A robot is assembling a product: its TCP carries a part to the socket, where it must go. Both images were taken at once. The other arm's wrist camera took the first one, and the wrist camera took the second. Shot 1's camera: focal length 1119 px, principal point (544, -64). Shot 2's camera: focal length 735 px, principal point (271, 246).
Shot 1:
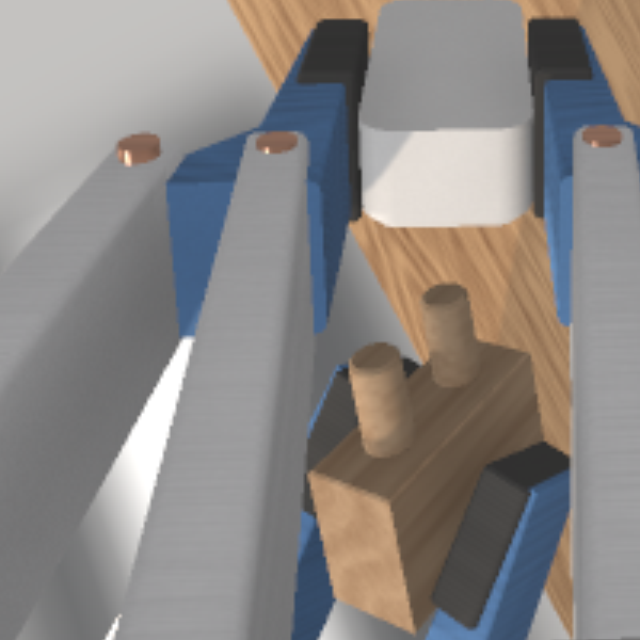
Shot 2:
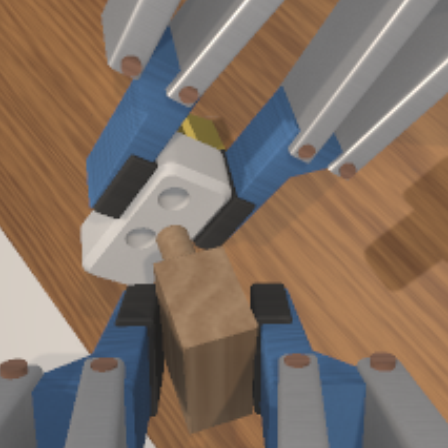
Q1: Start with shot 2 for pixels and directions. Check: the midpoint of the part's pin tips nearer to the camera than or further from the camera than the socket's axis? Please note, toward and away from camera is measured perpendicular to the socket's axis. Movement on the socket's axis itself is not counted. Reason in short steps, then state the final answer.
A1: Shot 2: tip at (173, 258), socket at (157, 219)
Shot 1: tip at (410, 323), socket at (428, 169)
Let g be the gap along the axis, d the offset away from shot 2's camera, and s the offset to the right in shot 2
s ≈ 2.6 mm
In shot 2 it looks 9.8 mm out along the axis: 0.72 g + 0.69 d - 0.01 s = 9.8
In shot 1 it looks 22.6 mm out along the axis: 0.87 g - 0.38 d + 0.32 s = 22.6
Solving: g = 21.5 mm, d = -8.2 mm
=> Nearer
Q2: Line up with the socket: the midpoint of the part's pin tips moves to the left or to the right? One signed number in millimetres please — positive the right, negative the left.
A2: -2.6
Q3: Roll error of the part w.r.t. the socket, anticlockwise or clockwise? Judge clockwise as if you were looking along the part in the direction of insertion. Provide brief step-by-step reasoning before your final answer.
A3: Across its tip, its midline runs from (158, 261) to (187, 254)
Matched to the socket, that would run from (160, 255) to (185, 260)
So it's rolled about 35° anticlockwise
=> Anticlockwise
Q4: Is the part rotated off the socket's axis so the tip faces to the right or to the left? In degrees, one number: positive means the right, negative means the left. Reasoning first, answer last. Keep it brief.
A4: Tip at (173, 258)
30 mm back along its center line: (211, 358)
If it were straight, that would be at (188, 362)
The difference has a component of 23.2 px to the right
At about 4.65 px/mm, that's 23.2 / 4.65 = 5.0 mm
Its rear end leans asin(5.0 / 30) = 10° that way, so its tip points to the left
=> -10
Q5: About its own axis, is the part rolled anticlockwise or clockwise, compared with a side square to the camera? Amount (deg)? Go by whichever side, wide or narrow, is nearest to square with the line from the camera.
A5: Clockwise, 10°
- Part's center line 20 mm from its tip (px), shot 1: (431, 438)
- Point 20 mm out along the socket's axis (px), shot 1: (430, 282)
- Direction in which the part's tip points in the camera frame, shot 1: [-0.13, -0.96, -0.24]
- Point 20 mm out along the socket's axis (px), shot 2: (164, 276)
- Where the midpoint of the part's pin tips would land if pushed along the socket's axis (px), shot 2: (164, 196)
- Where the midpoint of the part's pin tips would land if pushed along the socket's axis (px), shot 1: (406, 198)
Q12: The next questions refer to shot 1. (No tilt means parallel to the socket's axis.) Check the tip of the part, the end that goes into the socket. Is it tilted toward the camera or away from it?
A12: Away from it
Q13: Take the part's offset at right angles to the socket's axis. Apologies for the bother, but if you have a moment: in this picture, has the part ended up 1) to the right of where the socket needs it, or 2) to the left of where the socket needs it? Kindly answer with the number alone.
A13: 2
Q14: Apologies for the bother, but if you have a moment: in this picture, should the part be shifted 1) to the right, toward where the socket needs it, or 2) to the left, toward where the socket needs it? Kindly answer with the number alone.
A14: 1
